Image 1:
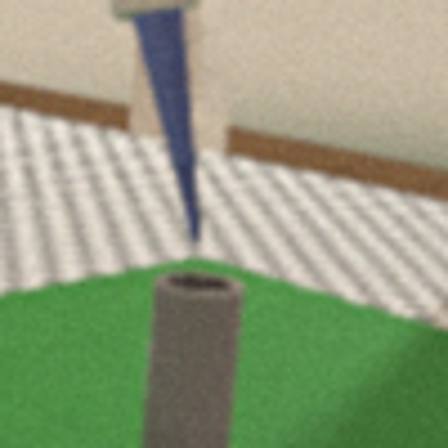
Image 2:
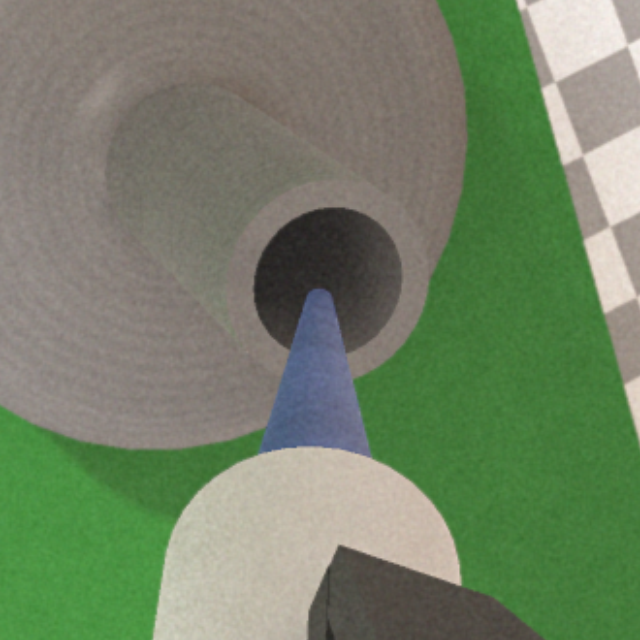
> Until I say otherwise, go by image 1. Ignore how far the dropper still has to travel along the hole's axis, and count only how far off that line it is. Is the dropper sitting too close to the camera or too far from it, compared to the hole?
Too far
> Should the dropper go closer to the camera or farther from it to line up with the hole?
Closer
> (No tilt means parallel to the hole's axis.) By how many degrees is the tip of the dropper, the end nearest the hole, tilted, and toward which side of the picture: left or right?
14.3° to the right
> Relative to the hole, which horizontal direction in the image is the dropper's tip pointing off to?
Right
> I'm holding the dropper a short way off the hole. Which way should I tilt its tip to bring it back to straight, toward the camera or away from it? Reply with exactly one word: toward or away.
away
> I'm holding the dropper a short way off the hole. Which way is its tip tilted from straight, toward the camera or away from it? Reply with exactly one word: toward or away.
toward
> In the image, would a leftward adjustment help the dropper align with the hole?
No
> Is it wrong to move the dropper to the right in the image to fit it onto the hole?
No
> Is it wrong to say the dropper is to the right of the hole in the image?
Yes
